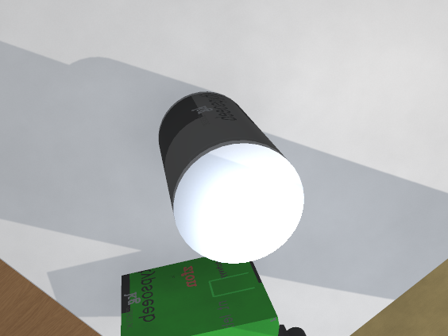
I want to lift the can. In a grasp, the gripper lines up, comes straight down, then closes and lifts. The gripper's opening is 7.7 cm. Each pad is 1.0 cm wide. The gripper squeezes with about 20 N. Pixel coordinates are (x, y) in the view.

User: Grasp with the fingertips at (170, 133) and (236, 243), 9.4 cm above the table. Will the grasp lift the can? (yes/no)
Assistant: yes
